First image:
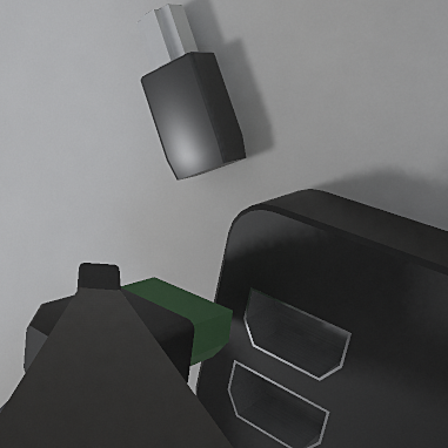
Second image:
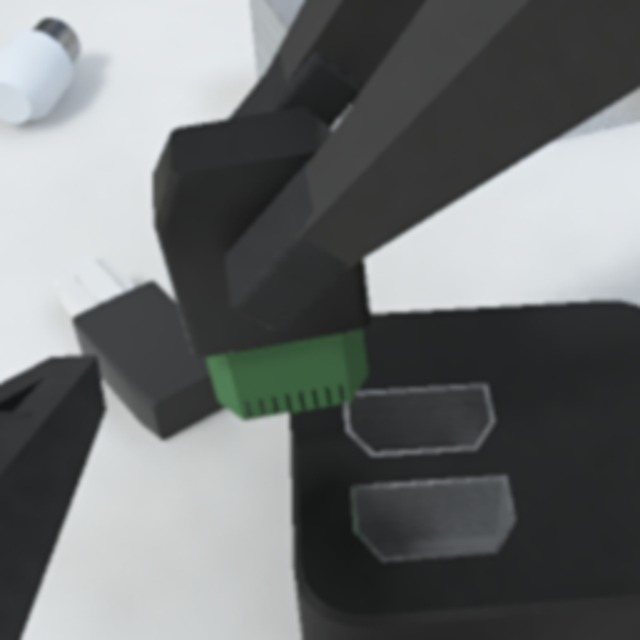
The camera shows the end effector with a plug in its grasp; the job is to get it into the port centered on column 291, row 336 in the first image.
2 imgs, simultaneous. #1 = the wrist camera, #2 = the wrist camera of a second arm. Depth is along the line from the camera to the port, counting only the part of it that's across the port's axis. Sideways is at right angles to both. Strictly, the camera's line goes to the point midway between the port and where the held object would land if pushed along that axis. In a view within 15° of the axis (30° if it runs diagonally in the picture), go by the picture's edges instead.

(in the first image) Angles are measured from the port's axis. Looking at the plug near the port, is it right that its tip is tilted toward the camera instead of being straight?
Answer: Yes
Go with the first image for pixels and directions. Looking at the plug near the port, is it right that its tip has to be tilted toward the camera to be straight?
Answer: No
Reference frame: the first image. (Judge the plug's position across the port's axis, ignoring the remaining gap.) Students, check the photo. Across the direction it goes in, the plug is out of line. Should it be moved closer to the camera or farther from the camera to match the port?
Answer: Closer
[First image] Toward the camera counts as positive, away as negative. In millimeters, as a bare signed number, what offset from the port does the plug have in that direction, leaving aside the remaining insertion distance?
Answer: -13.2
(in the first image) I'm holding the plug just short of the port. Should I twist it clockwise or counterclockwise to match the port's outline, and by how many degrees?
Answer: Clockwise, 5.3 degrees.
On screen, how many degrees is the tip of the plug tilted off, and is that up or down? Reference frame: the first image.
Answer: 4.1°, down
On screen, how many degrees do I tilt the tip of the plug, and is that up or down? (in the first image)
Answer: 4.1°, up
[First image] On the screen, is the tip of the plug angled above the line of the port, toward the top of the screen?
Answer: No
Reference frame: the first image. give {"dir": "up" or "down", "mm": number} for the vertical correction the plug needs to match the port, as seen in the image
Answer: {"dir": "down", "mm": 13.8}
